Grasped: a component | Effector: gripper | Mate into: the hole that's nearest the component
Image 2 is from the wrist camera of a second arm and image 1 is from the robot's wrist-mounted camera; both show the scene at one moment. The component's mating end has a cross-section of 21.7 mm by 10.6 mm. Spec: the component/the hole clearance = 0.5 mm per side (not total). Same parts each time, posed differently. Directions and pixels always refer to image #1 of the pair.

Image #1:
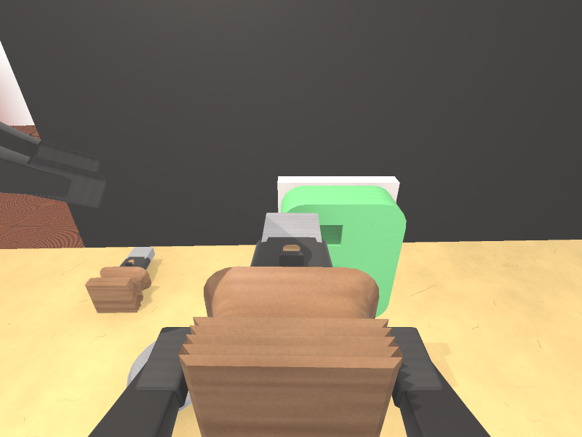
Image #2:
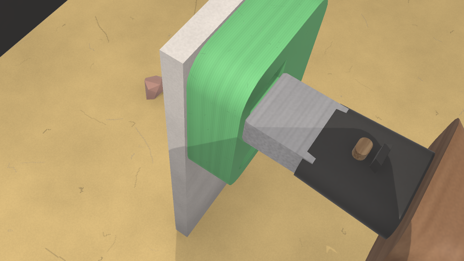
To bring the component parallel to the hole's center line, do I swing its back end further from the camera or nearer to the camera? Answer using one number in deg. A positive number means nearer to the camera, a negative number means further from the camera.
0
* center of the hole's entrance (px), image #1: [317, 235]

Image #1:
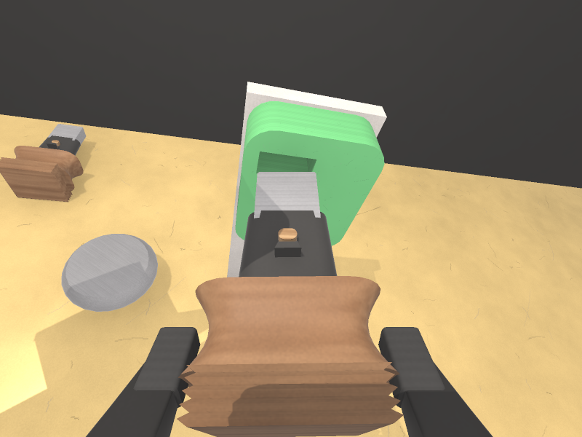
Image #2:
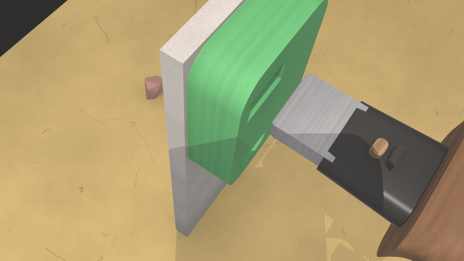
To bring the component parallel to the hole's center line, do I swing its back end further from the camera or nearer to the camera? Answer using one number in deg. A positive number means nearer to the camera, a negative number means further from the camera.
1
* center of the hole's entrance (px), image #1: [285, 166]

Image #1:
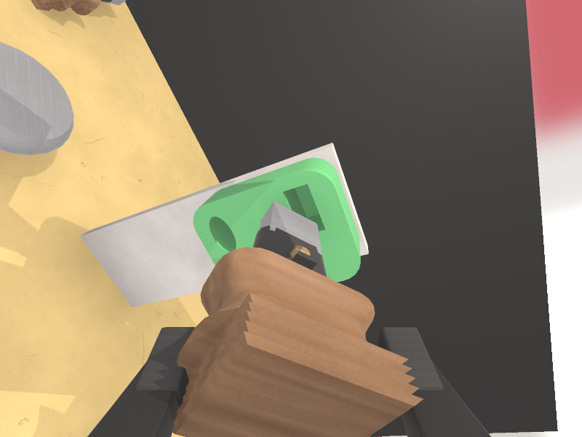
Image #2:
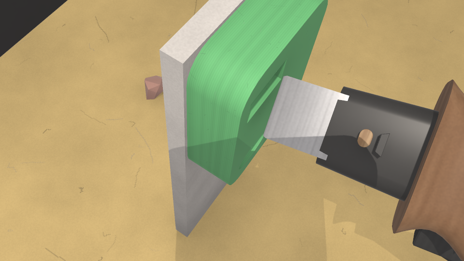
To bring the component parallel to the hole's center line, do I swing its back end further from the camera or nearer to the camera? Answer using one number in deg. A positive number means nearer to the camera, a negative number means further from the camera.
1
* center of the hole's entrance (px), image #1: [304, 211]

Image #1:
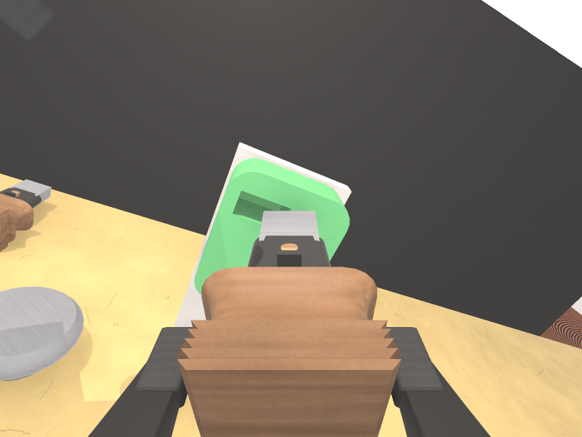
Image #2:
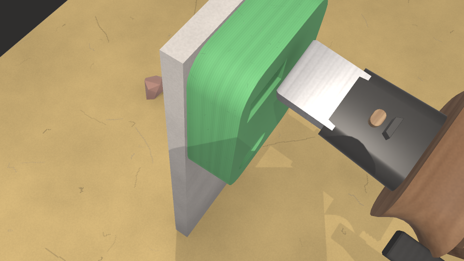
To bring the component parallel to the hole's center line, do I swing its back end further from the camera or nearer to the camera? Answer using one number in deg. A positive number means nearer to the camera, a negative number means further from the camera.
4
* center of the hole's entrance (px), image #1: [261, 211]

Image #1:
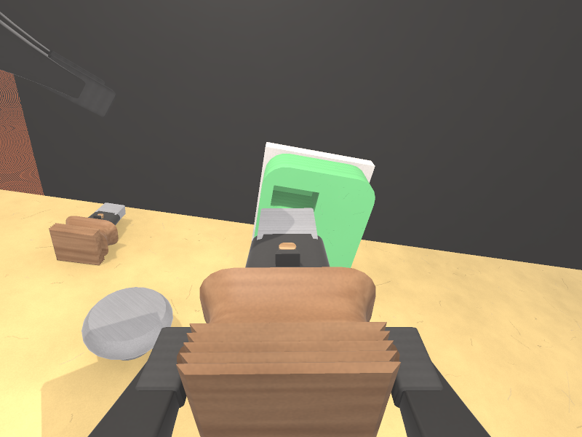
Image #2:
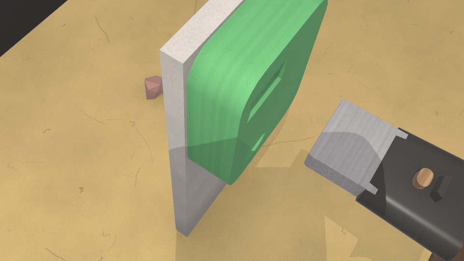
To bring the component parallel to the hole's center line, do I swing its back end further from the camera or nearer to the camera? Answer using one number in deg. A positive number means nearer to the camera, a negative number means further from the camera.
2
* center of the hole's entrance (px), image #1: [294, 199]

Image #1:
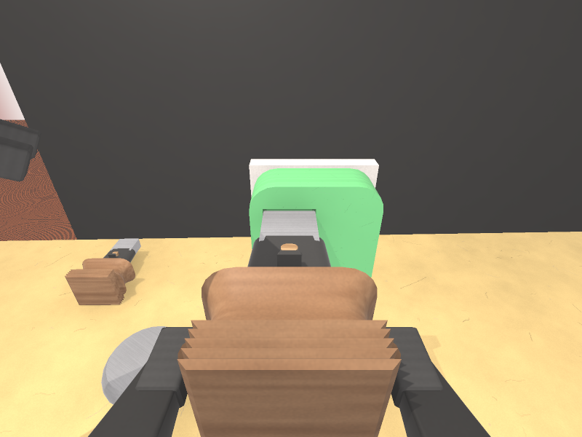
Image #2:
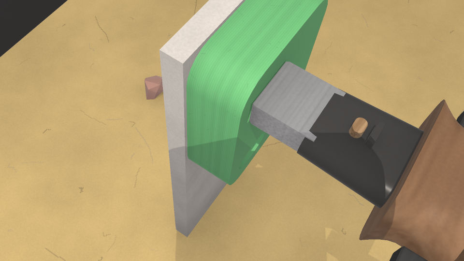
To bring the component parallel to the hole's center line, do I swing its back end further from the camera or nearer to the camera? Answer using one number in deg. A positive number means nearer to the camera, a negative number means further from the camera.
0
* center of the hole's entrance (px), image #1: [289, 220]
